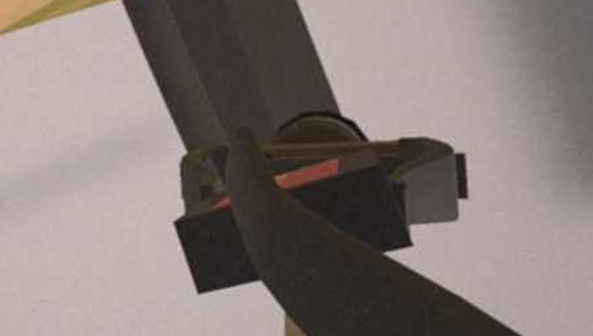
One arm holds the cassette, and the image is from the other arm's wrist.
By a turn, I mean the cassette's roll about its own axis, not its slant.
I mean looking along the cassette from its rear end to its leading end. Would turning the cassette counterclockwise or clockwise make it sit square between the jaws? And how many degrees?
counterclockwise, 16 deg
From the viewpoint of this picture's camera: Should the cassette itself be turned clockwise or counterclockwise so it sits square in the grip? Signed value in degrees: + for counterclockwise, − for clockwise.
-16
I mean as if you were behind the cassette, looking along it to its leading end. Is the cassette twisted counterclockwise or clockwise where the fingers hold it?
clockwise
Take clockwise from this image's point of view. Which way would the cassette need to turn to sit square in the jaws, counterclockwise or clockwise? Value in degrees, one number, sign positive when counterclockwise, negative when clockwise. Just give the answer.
-16
